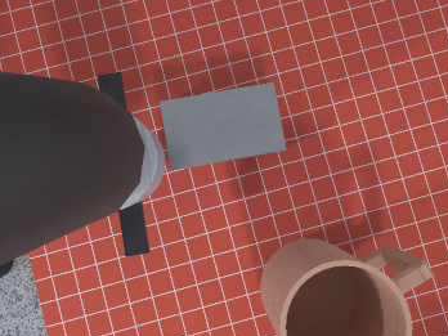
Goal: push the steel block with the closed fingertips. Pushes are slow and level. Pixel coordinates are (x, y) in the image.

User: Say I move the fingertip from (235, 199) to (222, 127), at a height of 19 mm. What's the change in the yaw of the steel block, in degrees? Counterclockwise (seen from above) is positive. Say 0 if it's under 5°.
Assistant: 0
